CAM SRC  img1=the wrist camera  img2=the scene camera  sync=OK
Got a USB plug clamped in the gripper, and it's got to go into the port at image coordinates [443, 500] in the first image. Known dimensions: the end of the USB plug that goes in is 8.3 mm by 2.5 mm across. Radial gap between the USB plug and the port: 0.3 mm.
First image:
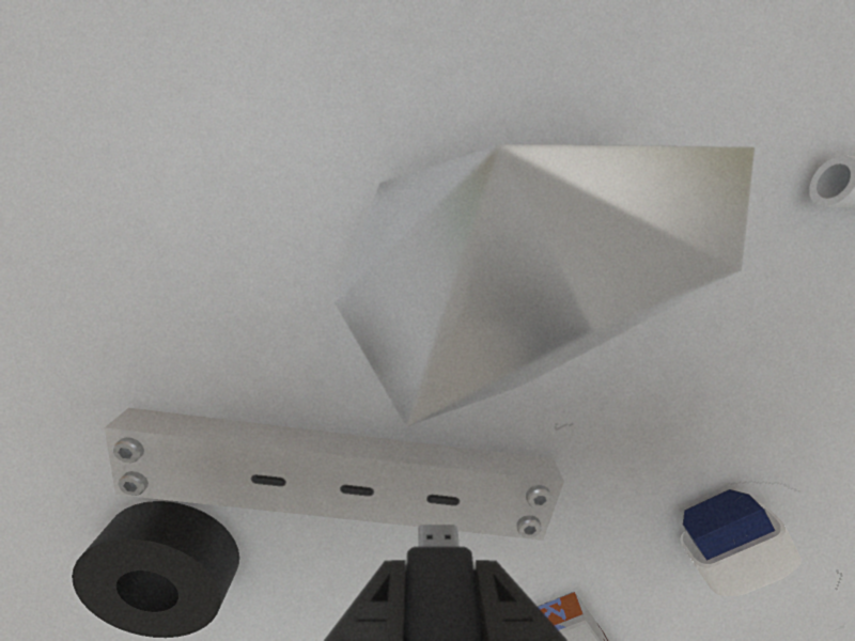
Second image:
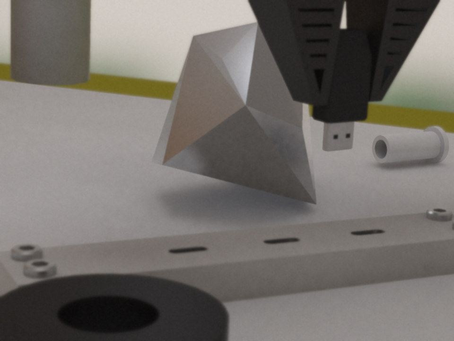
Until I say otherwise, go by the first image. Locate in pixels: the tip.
[437, 527]
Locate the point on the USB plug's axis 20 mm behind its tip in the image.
[442, 630]
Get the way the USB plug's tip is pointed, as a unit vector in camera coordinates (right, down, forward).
[0.00, -0.37, 0.93]
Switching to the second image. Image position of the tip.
[337, 149]
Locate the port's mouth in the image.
[367, 232]
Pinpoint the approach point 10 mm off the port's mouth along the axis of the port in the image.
[371, 190]
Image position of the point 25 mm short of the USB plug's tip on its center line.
[345, 41]
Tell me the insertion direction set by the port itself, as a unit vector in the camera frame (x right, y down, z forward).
[-0.04, 0.97, 0.23]
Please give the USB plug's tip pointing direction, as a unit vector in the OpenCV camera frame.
[-0.04, 0.97, 0.23]
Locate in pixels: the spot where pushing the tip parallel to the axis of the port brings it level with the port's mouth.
[332, 222]
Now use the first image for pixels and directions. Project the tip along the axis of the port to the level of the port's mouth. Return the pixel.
[434, 469]
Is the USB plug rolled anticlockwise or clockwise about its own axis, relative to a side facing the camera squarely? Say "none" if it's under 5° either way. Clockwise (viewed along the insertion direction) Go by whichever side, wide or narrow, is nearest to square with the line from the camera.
none
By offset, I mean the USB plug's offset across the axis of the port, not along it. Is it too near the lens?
Yes
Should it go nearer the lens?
No
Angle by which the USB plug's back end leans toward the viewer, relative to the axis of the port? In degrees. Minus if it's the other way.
0
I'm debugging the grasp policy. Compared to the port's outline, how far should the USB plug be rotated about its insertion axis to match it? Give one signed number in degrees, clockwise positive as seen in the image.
8°
